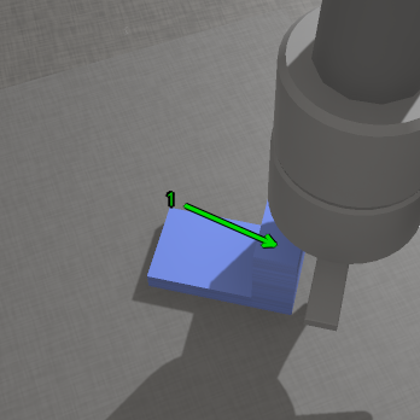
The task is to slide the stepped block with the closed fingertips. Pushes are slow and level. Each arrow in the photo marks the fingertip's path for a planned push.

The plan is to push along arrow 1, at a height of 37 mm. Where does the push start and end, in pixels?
From [186, 205] to [274, 244]

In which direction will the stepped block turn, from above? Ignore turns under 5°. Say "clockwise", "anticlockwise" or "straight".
straight
